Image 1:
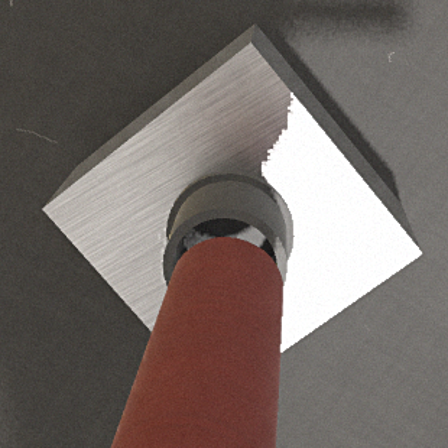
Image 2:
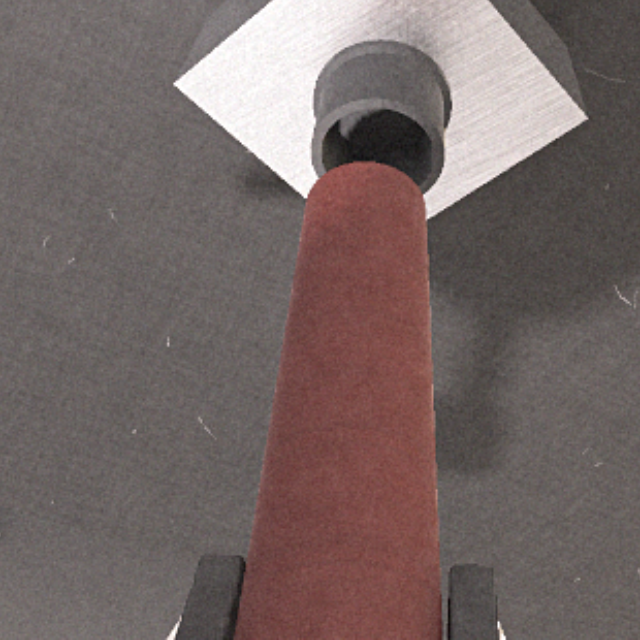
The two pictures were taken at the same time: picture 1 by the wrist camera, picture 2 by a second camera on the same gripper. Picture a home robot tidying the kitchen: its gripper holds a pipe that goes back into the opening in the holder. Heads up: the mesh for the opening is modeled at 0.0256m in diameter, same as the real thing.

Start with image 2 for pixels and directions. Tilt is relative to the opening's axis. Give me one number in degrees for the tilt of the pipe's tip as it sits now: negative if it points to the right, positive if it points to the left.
+2°

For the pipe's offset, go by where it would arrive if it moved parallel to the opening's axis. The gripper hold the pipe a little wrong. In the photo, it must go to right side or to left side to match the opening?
Right side

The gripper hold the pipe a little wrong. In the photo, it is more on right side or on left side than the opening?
Left side

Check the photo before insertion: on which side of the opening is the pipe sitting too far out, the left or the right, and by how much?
The left, 1.3 mm

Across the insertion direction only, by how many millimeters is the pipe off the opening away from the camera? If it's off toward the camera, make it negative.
+2.5 mm

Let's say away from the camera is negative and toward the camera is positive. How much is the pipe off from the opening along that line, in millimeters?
-2.5 mm

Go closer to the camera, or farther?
Closer.
